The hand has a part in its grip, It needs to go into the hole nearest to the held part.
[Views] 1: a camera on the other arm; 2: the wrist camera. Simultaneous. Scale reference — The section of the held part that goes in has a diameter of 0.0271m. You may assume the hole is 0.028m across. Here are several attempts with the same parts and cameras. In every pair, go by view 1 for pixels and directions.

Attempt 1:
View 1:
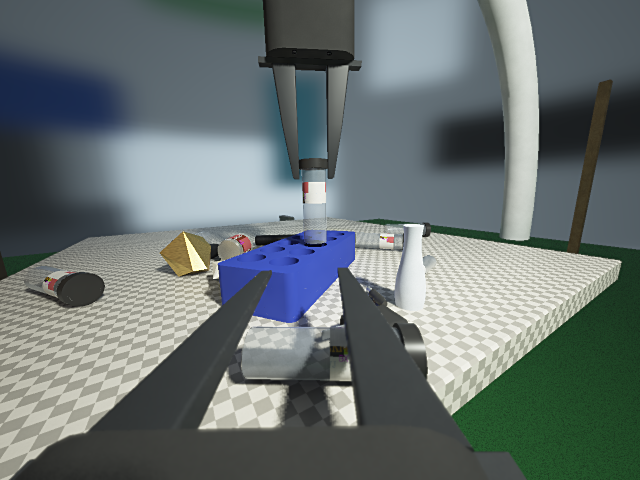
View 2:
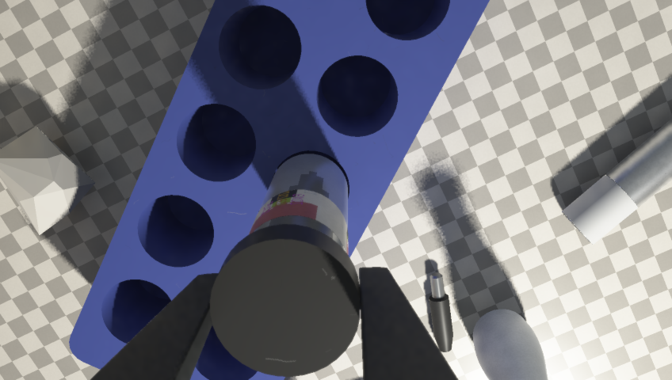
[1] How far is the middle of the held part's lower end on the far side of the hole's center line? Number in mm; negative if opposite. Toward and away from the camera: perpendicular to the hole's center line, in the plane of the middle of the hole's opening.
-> 0
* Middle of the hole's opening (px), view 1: (315, 244)
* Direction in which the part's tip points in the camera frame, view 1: [0.02, 0.98, 0.20]
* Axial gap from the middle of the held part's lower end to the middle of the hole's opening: 3 mm

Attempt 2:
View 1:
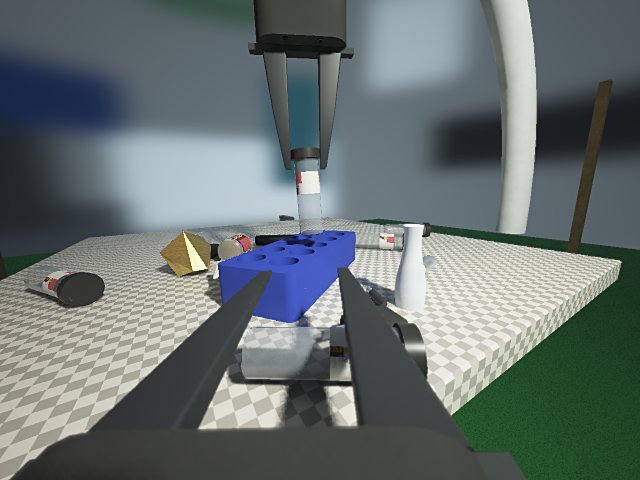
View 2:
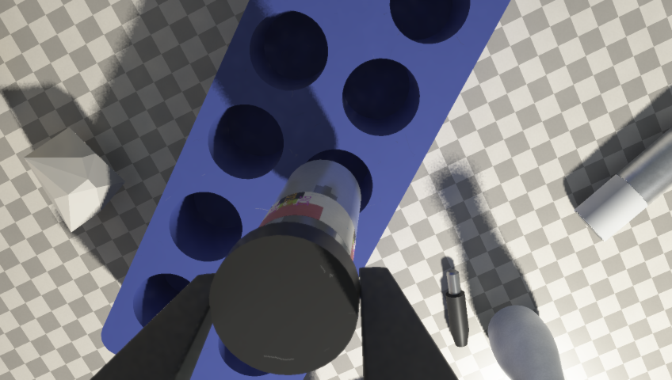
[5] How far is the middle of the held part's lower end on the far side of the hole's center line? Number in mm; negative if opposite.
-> -1
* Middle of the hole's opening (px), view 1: (315, 244)
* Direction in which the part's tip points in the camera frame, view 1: [0.07, 0.98, 0.19]
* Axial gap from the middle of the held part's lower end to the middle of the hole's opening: 14 mm
